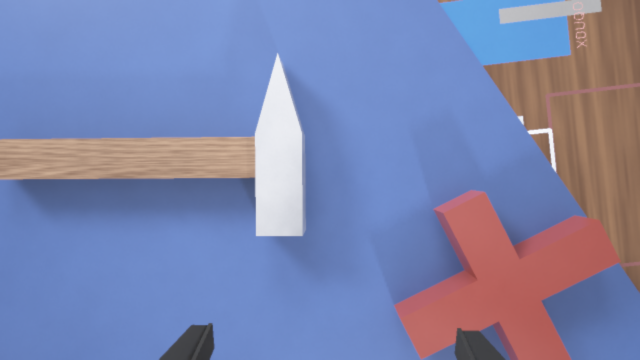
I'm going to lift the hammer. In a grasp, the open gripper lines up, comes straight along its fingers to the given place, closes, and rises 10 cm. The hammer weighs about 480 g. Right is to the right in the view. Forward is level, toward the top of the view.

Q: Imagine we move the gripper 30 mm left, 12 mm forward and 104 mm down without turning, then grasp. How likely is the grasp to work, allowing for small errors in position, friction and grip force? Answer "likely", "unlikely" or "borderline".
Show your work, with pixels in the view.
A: Open fingertips: (213, 242) and (347, 244)
Their height above the table: 30 mm
Way in: clear.
Between the pads: nothing. They close 5 mm short of it.
Answer: unlikely

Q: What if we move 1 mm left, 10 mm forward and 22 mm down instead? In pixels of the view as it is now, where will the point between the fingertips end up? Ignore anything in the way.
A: (331, 287)

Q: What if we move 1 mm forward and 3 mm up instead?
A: (333, 338)

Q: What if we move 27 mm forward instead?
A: (333, 249)

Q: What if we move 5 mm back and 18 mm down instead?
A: (333, 331)

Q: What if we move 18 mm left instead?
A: (277, 337)

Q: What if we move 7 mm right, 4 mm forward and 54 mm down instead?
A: (349, 280)

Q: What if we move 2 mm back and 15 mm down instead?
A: (333, 327)
